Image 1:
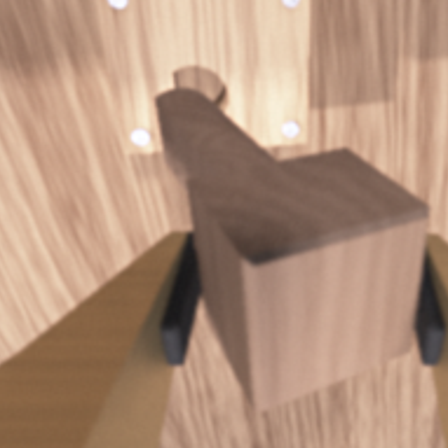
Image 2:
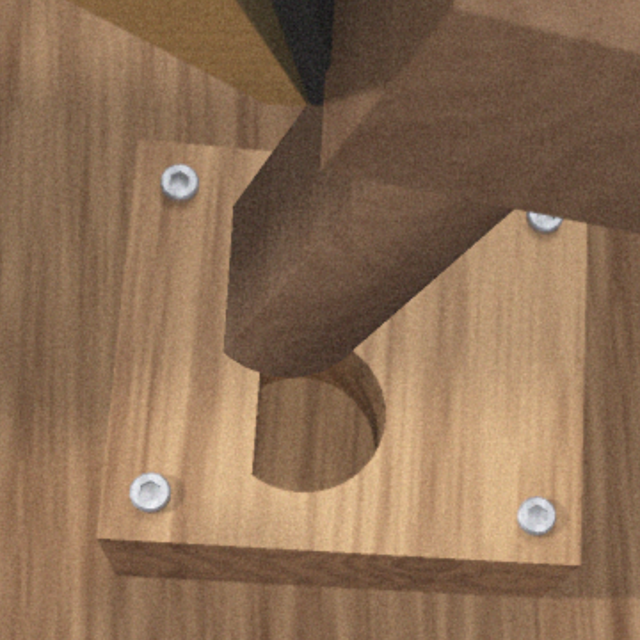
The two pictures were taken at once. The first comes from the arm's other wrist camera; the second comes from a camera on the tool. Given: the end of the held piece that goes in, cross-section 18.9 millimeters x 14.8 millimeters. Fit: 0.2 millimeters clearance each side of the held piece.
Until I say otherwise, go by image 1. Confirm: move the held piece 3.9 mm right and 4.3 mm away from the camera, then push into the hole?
No. Tilt the held piece's tail end 16° left and 3° away from the camera, pivoting on its tip. Then make that move, and slide it straight in.
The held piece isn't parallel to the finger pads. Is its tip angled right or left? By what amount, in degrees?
27° left
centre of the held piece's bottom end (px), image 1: (181, 126)
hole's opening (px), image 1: (195, 98)
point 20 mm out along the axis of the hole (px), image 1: (197, 124)
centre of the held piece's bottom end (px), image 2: (280, 287)
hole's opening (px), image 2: (304, 412)
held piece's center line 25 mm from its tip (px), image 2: (364, 194)
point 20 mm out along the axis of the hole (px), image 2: (310, 365)
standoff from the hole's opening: 31.3 mm
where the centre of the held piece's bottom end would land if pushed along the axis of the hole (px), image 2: (275, 374)
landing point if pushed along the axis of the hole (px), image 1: (180, 83)
